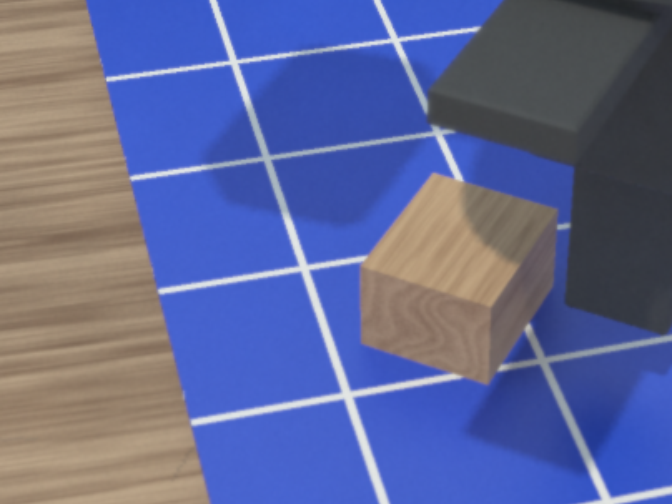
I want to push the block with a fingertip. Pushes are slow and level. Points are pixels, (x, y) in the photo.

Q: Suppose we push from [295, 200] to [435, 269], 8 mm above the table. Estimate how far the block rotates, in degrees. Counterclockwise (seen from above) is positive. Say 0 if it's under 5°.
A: 0
